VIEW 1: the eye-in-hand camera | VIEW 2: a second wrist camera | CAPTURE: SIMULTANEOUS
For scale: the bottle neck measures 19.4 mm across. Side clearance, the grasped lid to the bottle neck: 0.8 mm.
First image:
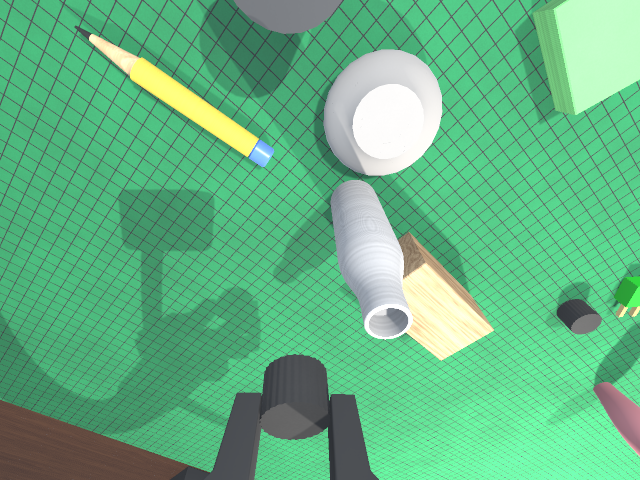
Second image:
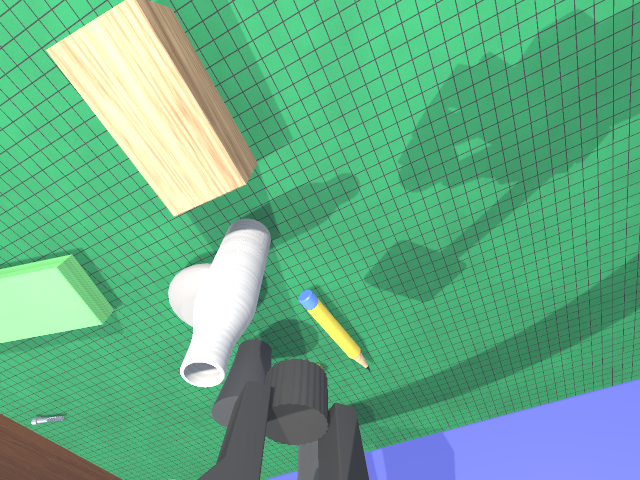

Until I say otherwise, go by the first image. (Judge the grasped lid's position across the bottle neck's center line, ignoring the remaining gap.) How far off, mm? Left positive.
39 mm
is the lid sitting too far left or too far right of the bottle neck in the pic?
too far left
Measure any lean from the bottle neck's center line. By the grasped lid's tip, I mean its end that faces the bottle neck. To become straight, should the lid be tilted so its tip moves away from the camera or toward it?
It should be tilted so its tip moves away from the camera.
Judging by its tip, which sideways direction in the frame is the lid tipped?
Left
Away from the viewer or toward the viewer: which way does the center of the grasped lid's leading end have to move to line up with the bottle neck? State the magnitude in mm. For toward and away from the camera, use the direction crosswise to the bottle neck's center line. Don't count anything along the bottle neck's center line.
16 mm toward
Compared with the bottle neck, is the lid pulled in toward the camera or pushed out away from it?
Pushed out
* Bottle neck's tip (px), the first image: (388, 322)
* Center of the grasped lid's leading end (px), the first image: (295, 374)
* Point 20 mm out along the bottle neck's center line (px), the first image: (400, 366)
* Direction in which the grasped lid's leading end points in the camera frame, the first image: [-0.07, -0.53, 0.84]
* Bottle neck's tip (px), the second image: (202, 374)
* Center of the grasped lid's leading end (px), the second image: (296, 379)
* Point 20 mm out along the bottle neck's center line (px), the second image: (186, 420)
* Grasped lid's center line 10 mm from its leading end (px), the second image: (295, 402)
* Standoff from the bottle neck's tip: 8 mm
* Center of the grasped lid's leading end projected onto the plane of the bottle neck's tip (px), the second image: (297, 364)
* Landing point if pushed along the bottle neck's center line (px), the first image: (296, 358)
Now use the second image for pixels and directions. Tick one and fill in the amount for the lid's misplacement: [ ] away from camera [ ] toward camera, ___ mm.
Toward camera, 15 mm
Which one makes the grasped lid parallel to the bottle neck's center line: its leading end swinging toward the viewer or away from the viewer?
Toward
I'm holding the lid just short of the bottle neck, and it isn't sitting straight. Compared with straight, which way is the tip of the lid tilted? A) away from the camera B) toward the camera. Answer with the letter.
A
